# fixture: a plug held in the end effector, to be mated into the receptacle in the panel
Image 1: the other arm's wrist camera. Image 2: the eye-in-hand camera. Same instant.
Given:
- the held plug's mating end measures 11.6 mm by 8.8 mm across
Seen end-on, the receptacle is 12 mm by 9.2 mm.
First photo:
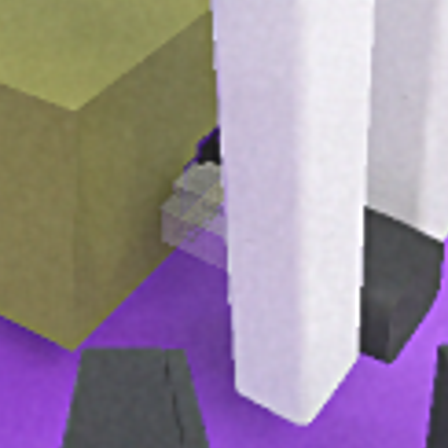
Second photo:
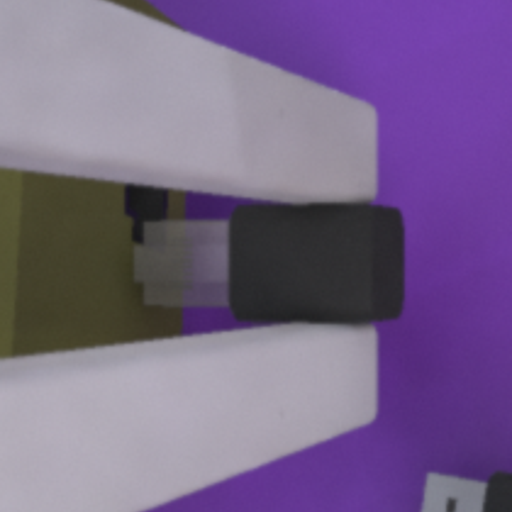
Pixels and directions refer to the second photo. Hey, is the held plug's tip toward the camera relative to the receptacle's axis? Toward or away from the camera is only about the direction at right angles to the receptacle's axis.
yes
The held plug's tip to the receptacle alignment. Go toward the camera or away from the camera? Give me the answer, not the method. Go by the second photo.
away
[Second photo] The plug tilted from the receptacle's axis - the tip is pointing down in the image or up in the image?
up
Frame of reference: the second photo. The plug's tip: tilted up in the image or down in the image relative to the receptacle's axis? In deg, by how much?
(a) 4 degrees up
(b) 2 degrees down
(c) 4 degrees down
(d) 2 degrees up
a
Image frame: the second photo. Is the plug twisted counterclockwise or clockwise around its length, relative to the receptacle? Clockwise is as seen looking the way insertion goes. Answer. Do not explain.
counterclockwise
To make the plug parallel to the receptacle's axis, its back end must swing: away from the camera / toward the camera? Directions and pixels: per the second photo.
away
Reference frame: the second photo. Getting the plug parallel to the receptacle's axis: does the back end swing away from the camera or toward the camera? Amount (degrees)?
away, 3 degrees
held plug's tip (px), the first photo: (184, 199)
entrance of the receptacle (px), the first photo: (206, 170)
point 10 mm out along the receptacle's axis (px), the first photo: (266, 193)
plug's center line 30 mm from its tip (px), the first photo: (377, 285)
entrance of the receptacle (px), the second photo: (150, 199)
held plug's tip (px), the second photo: (155, 263)
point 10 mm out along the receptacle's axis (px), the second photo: (212, 193)
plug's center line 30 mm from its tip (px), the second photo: (350, 263)
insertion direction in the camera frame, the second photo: [-0.95, 0.07, 0.30]
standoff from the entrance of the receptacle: 1.8 mm
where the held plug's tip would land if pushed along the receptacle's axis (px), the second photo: (144, 264)
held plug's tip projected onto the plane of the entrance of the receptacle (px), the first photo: (173, 195)
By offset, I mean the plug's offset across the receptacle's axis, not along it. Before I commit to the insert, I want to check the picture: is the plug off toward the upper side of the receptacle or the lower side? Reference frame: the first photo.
It's off toward the lower side in the picture.
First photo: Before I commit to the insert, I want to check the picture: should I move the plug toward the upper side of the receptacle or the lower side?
Move it toward the upper side in the picture.
